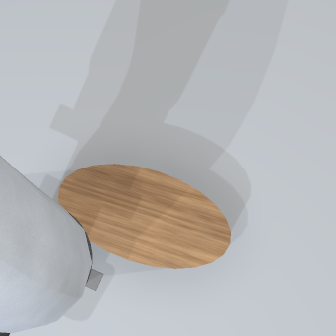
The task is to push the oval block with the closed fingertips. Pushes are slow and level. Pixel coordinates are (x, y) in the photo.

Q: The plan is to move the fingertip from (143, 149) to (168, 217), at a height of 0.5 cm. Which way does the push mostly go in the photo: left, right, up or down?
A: down

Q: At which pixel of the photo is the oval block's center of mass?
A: (143, 216)

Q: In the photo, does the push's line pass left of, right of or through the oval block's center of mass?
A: Right of it

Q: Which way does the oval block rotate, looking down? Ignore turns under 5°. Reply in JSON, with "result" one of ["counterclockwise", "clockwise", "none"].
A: {"result": "clockwise"}
